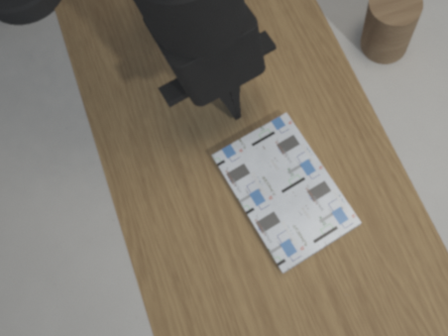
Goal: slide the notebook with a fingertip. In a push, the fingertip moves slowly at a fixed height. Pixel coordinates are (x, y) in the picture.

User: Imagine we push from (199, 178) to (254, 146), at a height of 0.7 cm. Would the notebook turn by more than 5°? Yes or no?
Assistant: Yes
